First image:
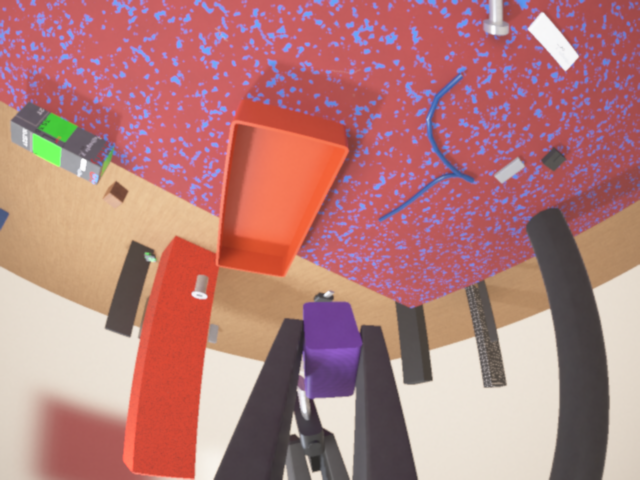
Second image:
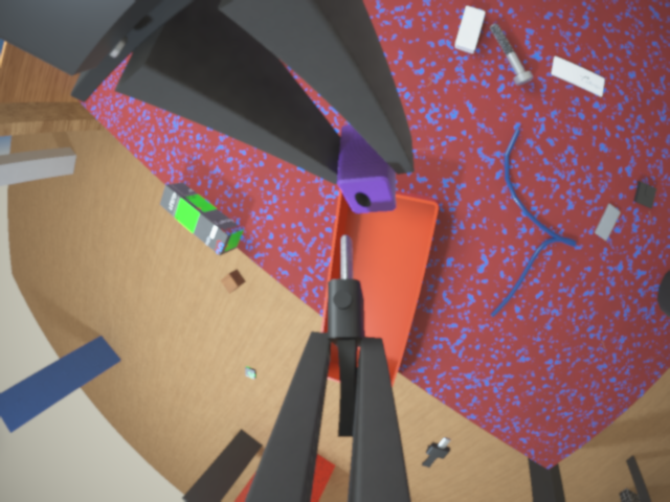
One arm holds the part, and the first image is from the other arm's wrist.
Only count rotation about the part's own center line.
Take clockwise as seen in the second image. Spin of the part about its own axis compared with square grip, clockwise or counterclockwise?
counterclockwise
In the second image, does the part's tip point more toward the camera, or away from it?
away
